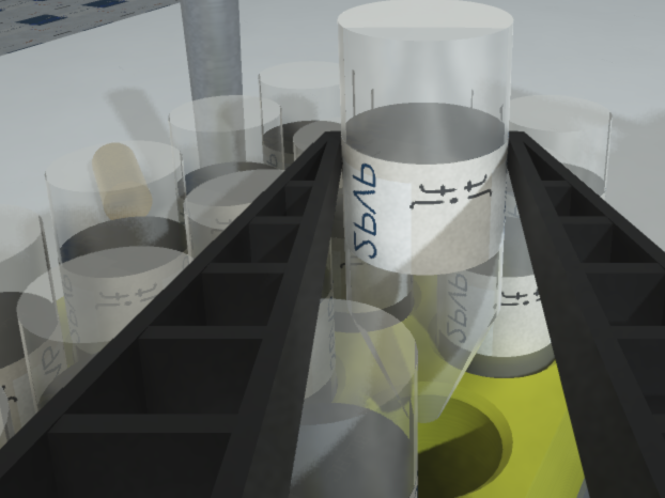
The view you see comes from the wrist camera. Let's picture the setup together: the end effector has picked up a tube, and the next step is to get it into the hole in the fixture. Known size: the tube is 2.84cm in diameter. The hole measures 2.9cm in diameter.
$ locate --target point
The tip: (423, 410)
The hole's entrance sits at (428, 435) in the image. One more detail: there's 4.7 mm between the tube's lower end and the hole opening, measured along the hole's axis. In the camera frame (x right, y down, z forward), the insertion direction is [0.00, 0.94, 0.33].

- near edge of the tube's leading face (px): (422, 423)
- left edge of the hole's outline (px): (355, 434)
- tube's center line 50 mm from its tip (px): (424, 178)
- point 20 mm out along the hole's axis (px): (429, 348)
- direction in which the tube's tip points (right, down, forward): [0.00, 0.94, 0.35]
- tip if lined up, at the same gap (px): (428, 415)
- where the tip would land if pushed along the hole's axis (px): (422, 429)
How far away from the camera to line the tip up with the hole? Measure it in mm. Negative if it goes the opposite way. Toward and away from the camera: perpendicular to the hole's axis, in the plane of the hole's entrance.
-2
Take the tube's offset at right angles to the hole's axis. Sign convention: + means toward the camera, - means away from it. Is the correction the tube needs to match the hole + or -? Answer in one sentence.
The correction is +.
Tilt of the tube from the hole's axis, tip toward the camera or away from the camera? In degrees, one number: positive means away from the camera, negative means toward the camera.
1
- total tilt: 1 deg
